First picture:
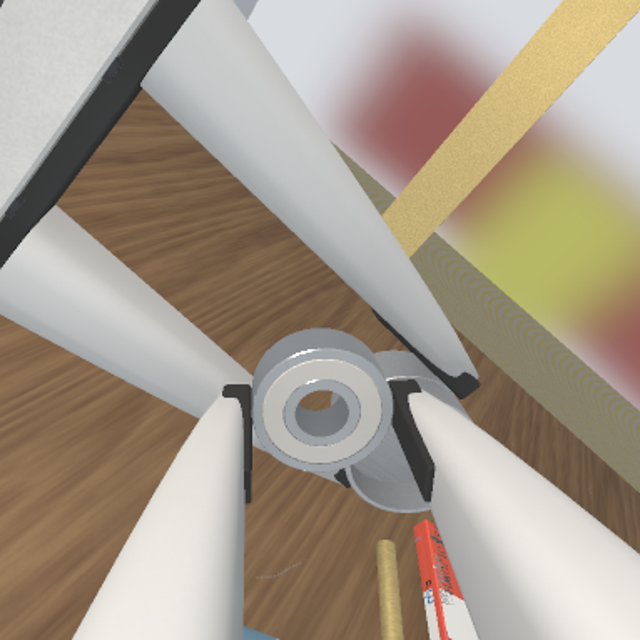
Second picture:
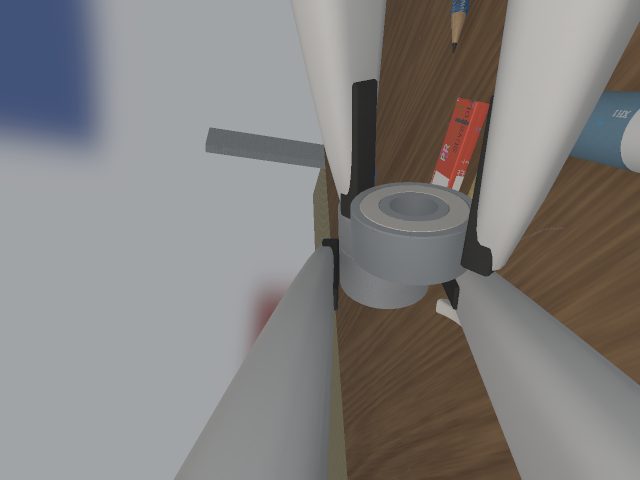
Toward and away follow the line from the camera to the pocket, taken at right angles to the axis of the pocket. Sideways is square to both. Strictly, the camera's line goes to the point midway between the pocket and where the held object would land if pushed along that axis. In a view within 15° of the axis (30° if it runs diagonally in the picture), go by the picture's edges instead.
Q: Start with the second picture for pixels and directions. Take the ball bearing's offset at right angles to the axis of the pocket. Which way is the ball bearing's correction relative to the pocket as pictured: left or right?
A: Left
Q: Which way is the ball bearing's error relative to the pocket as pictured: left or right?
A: Right
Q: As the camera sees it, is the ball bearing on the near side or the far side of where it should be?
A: the near side
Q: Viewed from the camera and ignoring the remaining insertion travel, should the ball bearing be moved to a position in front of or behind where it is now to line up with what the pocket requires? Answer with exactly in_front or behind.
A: behind
